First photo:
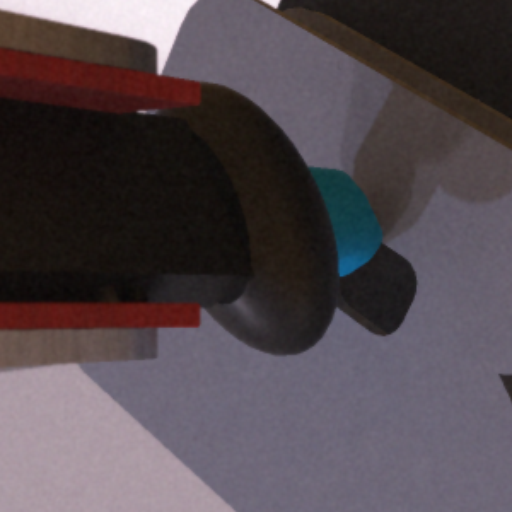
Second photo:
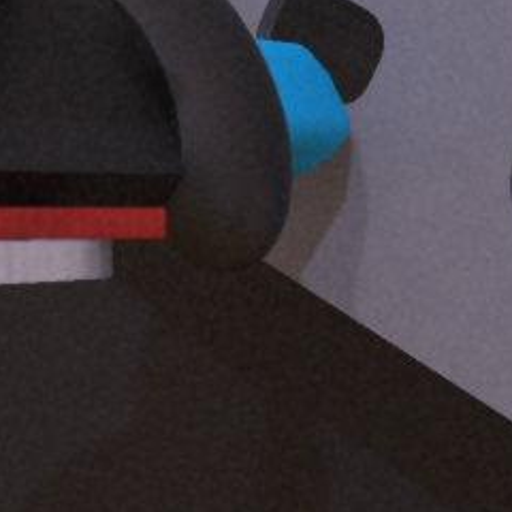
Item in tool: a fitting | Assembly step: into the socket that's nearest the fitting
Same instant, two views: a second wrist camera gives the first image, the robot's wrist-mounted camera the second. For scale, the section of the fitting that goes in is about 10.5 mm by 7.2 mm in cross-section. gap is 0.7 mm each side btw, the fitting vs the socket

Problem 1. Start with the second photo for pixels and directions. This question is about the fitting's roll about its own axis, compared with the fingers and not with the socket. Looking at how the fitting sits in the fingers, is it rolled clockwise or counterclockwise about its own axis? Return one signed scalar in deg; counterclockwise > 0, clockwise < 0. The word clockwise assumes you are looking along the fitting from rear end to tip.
29

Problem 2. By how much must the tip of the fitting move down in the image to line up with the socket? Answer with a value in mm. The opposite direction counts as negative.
-5.9

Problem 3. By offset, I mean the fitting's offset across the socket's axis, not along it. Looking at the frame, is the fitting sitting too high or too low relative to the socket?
Too low

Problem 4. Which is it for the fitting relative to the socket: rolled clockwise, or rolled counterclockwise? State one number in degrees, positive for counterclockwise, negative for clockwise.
-32

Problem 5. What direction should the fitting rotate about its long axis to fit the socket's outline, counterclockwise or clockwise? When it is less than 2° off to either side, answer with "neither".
counterclockwise

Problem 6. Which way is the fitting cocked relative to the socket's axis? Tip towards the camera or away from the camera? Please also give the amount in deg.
6° towards

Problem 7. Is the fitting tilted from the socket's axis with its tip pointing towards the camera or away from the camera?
towards

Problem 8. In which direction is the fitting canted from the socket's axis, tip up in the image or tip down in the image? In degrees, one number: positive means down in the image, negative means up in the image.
2

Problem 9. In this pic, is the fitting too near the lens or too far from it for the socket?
Too near

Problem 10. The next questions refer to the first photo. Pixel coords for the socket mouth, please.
[369, 282]

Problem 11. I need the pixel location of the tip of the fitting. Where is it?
[356, 224]

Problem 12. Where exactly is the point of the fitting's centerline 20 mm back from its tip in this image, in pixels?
[238, 215]

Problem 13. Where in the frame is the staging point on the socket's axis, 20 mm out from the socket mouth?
[237, 270]

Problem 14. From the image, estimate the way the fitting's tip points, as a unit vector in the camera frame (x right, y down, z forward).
[0.64, 0.00, 0.77]

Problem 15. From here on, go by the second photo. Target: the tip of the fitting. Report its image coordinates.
[317, 110]

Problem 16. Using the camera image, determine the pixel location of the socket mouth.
[318, 40]

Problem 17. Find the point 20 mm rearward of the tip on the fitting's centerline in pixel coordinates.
[169, 100]

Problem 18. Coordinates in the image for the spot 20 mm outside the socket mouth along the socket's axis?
[194, 34]

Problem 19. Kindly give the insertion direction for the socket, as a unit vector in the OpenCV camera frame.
[0.56, -0.05, 0.83]

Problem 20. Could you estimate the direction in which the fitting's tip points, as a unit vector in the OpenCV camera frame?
[0.64, 0.00, 0.77]

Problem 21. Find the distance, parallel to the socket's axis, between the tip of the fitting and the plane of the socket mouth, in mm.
1.6 mm

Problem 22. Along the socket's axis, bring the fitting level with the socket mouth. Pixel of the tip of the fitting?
[327, 110]

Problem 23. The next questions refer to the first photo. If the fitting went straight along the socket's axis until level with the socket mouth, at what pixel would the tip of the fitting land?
[366, 225]

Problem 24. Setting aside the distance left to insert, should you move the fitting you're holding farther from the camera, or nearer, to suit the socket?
Nearer
